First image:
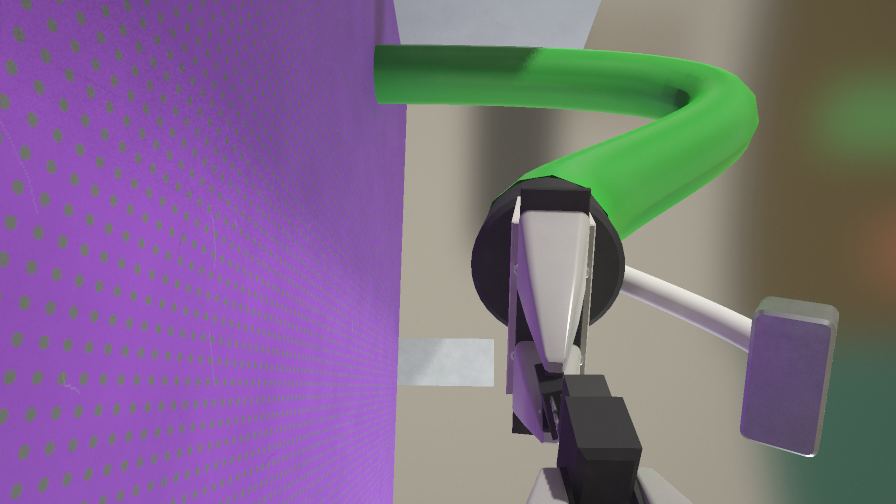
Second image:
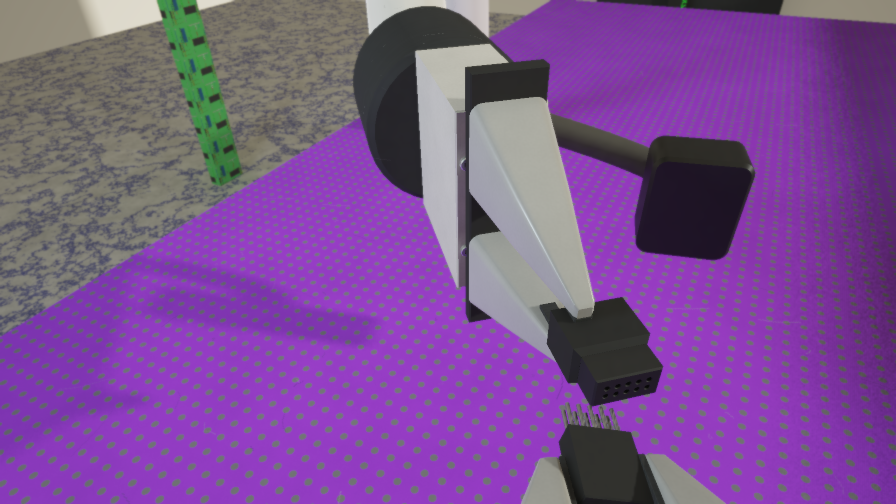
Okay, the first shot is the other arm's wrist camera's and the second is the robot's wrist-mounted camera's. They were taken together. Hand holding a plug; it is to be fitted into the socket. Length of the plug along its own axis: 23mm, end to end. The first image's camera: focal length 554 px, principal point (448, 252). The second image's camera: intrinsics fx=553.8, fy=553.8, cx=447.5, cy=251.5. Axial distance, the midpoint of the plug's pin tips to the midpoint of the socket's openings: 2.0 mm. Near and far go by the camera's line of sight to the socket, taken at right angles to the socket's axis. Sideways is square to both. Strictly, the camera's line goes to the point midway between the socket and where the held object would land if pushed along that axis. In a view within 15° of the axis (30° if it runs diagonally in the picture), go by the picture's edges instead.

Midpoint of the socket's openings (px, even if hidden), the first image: (579, 402)
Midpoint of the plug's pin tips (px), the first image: (564, 429)
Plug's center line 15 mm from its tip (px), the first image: (554, 397)
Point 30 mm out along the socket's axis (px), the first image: (557, 325)
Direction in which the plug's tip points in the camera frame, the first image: [-0.02, 0.25, -0.97]
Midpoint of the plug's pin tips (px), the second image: (587, 410)
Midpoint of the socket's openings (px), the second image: (627, 387)
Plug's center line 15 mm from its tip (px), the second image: (604, 472)
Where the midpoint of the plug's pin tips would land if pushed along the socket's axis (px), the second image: (583, 403)
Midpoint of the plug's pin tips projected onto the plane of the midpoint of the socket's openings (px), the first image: (566, 435)

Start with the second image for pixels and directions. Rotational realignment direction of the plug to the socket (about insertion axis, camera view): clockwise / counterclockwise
counterclockwise

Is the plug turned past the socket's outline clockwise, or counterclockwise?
clockwise

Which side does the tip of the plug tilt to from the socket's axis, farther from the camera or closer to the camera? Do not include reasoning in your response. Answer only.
Farther

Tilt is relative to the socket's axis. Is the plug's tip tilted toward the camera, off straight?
No.

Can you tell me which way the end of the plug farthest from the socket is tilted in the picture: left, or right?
Left

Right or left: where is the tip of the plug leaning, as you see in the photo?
right

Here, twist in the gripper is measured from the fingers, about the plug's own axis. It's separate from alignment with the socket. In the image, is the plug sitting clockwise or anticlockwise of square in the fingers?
clockwise

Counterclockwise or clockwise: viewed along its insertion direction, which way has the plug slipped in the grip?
It has slipped clockwise in the grip.
